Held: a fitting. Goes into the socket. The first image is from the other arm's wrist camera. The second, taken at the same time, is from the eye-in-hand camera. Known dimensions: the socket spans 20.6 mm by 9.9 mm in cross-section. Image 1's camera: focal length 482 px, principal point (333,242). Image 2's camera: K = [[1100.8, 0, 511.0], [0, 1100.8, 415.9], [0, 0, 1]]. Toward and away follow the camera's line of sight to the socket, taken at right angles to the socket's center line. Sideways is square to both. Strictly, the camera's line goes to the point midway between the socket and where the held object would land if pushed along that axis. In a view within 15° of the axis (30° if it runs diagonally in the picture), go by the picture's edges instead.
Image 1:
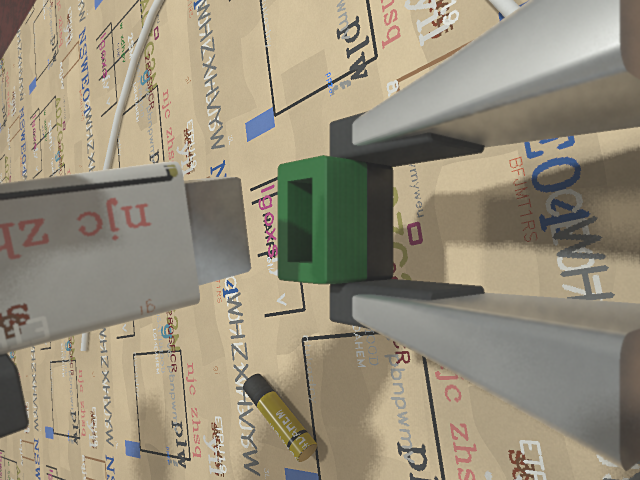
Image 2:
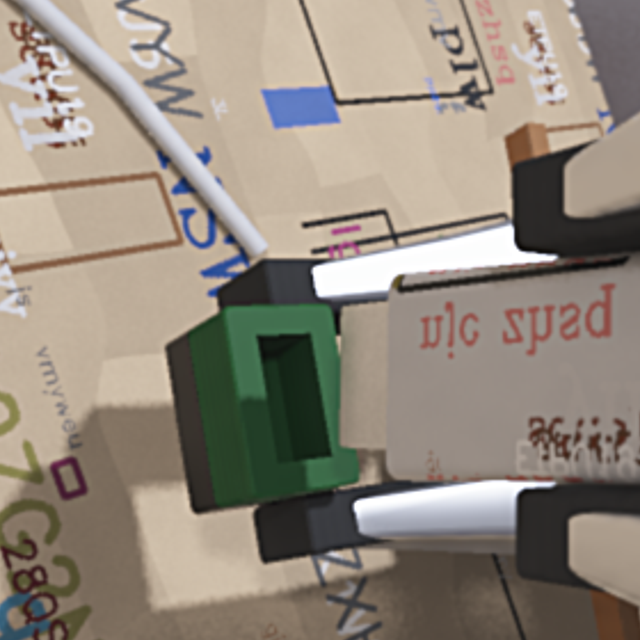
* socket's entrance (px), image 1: (299,221)
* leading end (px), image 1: (234,223)
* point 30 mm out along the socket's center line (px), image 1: (184,216)
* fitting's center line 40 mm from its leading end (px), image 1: (24,264)
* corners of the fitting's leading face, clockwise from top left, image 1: (218,179), (240,178), (251,268), (229,263)
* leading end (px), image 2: (366,377)
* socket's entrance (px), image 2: (294,396)
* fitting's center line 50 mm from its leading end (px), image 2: (610,370)
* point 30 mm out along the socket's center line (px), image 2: (397,354)
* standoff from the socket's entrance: 19.1 mm
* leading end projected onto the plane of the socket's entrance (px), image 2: (304,402)
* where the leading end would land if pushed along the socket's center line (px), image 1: (303,225)
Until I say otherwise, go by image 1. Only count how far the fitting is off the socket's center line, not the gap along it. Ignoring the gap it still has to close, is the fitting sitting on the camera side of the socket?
Yes
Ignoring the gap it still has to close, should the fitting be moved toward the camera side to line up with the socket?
No
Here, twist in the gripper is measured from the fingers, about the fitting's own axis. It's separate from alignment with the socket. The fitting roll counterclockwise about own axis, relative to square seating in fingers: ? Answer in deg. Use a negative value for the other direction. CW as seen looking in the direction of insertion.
-1
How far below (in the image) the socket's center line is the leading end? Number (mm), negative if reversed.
1.0
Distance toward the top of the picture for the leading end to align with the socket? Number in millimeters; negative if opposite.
1.0
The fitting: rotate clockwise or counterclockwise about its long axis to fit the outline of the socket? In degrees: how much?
counterclockwise, 5°
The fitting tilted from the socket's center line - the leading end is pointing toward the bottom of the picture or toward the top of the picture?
up
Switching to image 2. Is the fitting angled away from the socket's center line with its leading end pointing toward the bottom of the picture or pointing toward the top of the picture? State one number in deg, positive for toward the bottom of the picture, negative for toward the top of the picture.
-11
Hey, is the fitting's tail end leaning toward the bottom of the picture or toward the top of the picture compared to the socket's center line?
down
